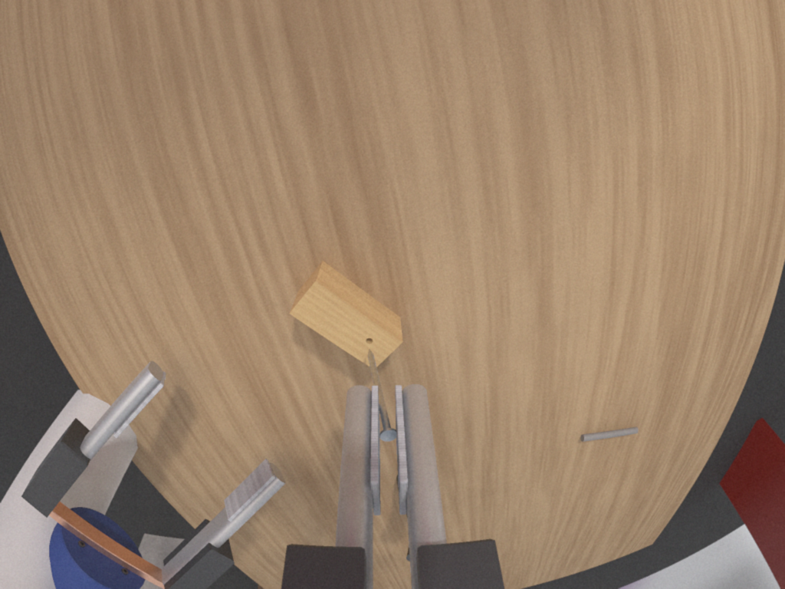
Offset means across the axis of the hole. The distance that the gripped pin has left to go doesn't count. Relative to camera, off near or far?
Near

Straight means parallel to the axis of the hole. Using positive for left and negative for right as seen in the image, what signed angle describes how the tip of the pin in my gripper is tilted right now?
8°

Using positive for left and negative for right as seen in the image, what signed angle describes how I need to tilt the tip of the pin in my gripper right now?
-8°
